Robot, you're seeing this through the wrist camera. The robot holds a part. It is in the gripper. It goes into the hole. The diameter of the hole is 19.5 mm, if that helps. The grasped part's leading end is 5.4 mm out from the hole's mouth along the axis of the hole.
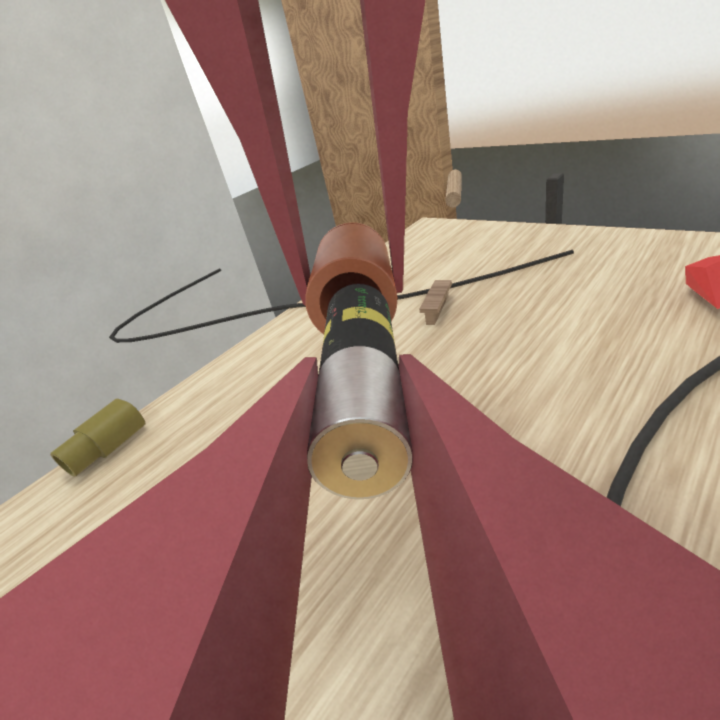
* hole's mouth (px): [351, 303]
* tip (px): [358, 313]
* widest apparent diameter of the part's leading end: 62 px
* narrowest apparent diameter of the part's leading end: 57 px
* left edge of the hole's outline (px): [319, 302]
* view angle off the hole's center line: 22 degrees
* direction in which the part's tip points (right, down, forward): [-0.01, -0.49, 0.87]
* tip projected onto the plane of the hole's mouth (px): [358, 306]
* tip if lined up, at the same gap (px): [351, 309]
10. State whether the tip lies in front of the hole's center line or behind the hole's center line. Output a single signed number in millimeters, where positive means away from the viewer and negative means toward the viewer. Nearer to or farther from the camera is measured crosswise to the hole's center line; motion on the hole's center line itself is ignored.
1.1
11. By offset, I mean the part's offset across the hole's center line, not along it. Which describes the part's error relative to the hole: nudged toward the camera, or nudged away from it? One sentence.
It's nudged away from the camera.
